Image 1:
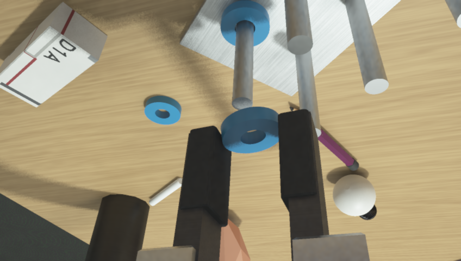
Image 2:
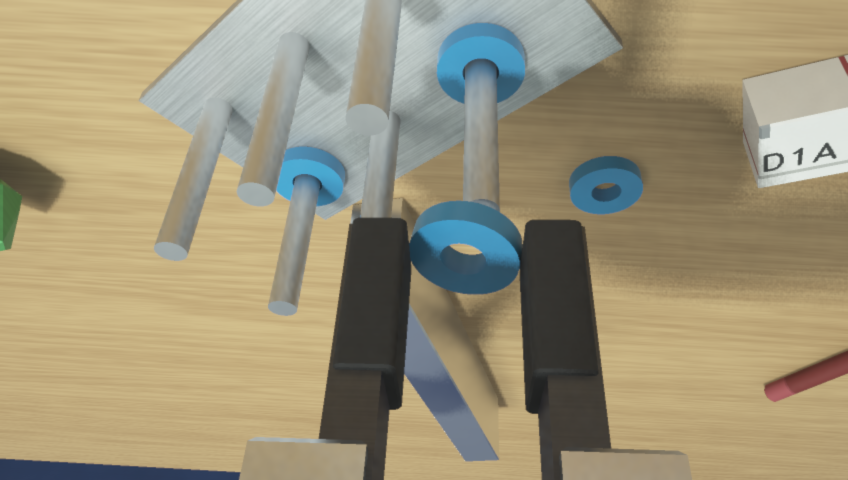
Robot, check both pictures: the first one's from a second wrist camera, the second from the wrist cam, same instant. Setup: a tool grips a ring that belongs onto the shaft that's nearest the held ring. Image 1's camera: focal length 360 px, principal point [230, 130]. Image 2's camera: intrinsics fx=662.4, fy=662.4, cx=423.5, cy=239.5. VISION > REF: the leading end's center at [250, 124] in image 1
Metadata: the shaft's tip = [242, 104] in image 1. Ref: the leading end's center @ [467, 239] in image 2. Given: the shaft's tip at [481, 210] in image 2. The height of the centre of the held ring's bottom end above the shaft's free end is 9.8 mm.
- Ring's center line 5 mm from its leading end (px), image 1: [252, 135]
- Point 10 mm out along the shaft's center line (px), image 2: [481, 246]
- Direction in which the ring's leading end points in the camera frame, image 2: [0.22, -0.73, 0.65]
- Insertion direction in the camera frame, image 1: [0.05, -0.81, 0.59]
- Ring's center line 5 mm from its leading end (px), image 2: [463, 256]
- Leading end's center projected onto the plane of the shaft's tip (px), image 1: [250, 105]
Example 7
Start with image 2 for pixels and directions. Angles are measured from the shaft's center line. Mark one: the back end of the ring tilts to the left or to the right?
left
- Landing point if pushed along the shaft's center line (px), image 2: [468, 204]
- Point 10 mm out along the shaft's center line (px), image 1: [241, 123]
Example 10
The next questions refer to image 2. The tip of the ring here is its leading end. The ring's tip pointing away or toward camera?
away
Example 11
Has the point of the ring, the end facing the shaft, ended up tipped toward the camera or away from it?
Away from it
